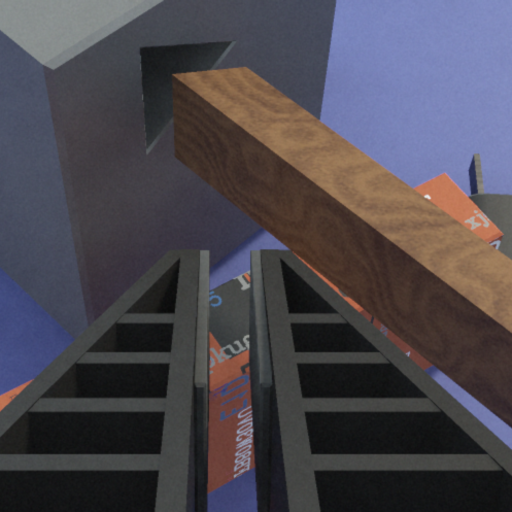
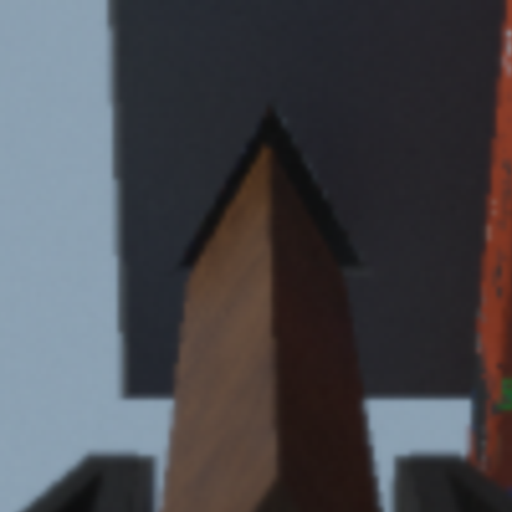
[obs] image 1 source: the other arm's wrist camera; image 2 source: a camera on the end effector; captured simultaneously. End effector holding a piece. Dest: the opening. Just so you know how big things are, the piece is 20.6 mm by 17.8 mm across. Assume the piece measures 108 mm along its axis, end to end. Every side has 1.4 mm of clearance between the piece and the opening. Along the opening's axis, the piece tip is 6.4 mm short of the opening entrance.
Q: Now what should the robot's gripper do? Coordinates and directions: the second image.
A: It's lined up and straight, so push it straight in.
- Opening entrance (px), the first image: (175, 82)
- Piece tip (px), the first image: (198, 100)
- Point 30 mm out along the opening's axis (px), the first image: (298, 176)
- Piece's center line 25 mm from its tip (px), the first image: (302, 180)
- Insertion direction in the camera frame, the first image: [-0.70, -0.60, 0.39]
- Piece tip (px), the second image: (267, 234)
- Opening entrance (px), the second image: (272, 217)
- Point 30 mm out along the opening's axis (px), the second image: (274, 282)
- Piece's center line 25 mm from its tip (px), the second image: (268, 291)
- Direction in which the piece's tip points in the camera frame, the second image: [0.00, -0.41, 0.91]
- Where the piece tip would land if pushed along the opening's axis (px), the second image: (266, 221)
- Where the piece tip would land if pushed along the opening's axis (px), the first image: (173, 81)
